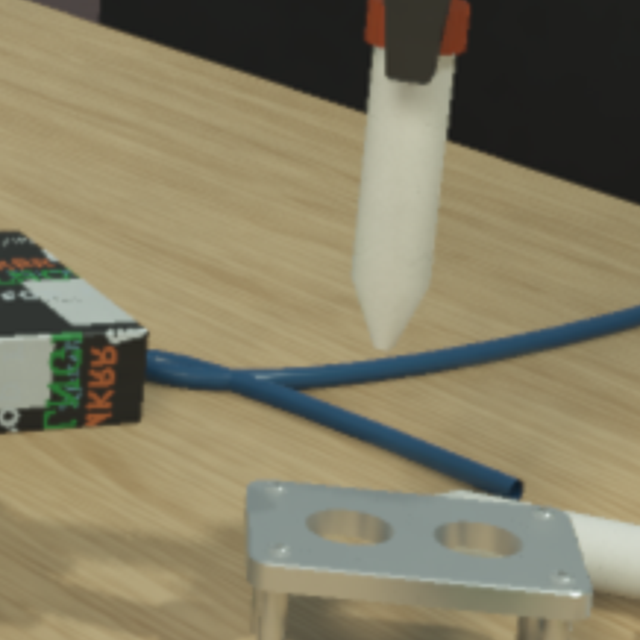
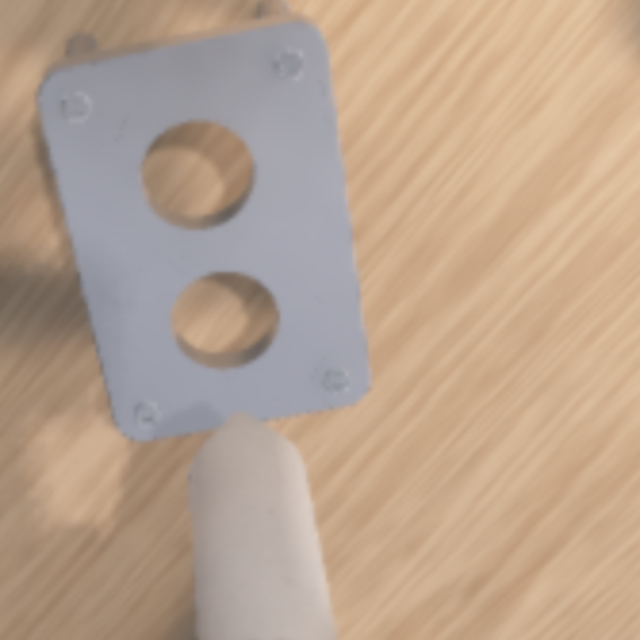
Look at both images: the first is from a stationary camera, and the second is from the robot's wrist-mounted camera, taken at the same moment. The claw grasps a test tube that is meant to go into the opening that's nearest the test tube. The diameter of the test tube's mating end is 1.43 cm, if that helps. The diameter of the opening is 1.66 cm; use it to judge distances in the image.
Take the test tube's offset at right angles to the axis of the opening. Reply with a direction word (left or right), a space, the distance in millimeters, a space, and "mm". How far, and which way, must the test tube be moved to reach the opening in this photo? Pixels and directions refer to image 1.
left 2.7 mm
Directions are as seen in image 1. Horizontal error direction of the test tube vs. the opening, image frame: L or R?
R
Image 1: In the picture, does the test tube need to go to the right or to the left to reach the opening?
It needs to go to the left.
